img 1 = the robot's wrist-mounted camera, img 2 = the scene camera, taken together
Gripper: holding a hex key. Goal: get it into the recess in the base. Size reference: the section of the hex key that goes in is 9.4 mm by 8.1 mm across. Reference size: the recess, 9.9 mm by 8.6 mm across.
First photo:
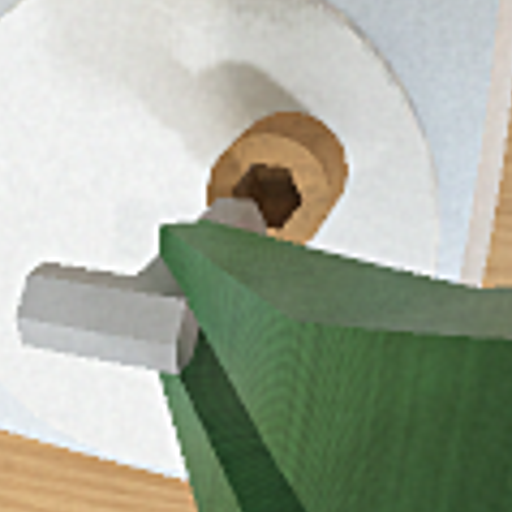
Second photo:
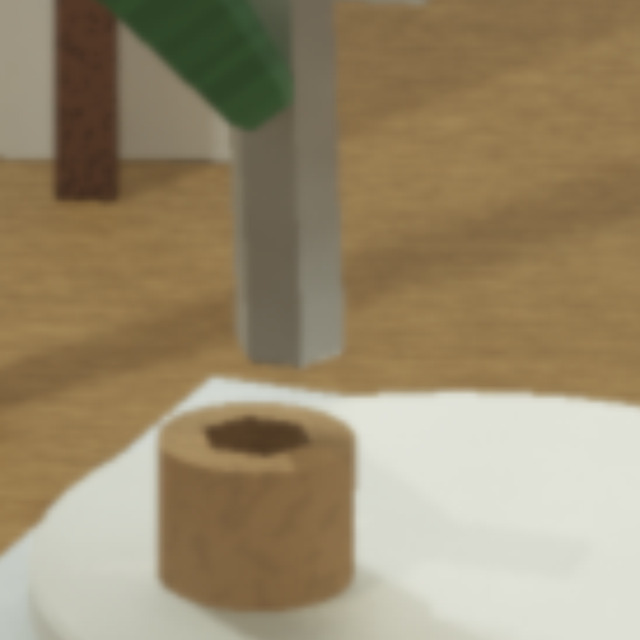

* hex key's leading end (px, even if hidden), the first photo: [235, 228]
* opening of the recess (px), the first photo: [267, 196]
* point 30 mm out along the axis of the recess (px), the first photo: [195, 277]
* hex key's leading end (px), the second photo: [290, 351]
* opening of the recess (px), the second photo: [256, 436]
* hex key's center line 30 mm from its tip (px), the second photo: [279, 6]
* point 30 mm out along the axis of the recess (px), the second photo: [260, 89]
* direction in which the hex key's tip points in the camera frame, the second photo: [0.04, 0.96, 0.29]
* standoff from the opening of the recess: 7.0 mm
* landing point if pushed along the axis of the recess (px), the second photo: [289, 429]
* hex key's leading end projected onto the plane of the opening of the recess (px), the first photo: [250, 211]
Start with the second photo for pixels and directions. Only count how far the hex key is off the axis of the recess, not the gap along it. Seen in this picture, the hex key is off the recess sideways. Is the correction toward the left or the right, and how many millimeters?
Toward the left, 2.7 mm
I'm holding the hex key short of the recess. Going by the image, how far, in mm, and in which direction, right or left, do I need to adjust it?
2.7 mm, left
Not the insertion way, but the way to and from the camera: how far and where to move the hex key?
1.6 mm closer to the camera
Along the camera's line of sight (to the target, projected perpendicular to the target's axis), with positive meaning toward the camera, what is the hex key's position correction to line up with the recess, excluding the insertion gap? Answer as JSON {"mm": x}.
{"mm": 1.6}
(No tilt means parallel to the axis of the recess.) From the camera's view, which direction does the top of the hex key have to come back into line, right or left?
Right
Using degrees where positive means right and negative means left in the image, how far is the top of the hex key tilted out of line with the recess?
-3°
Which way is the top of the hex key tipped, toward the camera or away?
toward
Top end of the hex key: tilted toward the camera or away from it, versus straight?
Toward
